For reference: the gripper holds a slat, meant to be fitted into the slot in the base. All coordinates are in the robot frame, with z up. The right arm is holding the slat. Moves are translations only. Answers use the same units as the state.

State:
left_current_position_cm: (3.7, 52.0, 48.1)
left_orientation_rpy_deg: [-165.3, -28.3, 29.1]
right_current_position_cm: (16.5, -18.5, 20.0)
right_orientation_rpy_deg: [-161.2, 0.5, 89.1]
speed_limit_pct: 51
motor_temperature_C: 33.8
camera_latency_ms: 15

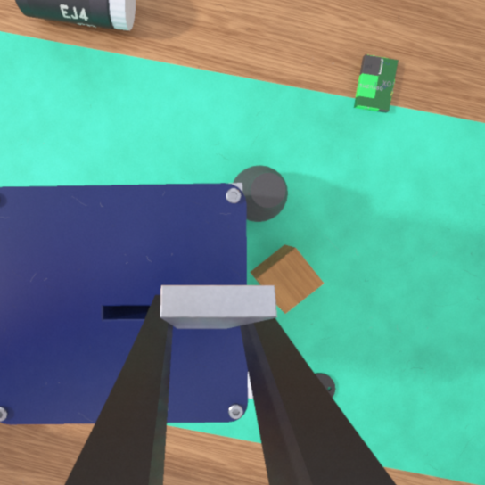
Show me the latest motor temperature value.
33.8 C
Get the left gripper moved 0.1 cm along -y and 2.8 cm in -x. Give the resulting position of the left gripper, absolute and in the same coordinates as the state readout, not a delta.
(0.9, 51.9, 48.1)
